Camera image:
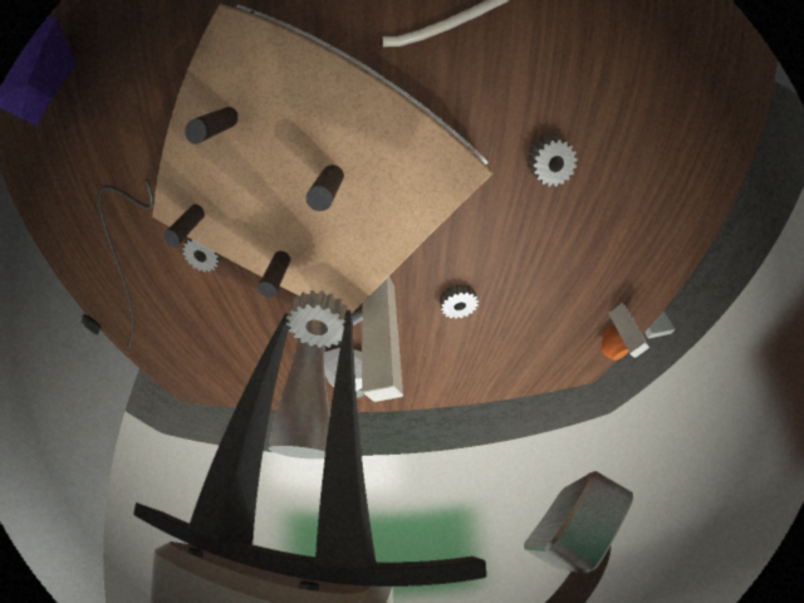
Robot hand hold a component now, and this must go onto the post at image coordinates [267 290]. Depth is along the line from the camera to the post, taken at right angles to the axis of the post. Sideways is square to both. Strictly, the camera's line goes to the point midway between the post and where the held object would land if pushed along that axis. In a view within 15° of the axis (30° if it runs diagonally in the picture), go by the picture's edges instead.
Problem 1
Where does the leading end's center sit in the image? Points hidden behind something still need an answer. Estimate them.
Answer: (320, 313)
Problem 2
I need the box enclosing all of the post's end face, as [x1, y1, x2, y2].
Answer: [257, 282, 276, 297]
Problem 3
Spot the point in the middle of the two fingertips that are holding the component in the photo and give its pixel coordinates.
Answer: (318, 314)
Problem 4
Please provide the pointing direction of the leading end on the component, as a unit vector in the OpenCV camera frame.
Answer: [-0.02, -0.69, 0.73]
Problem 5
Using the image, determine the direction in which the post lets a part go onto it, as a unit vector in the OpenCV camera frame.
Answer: [0.00, -0.72, 0.70]
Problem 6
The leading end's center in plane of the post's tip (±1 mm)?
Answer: Yes
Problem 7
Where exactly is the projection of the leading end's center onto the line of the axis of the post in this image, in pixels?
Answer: (266, 291)
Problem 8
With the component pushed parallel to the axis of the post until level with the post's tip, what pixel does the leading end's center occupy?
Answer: (320, 311)
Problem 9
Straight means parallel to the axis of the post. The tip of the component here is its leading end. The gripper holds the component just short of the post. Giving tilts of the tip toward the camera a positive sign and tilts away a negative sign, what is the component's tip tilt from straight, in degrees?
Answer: -2.6°
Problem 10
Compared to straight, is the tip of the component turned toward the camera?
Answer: No
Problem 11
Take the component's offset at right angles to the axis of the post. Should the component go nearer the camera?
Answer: Yes
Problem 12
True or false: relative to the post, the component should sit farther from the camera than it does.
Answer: False
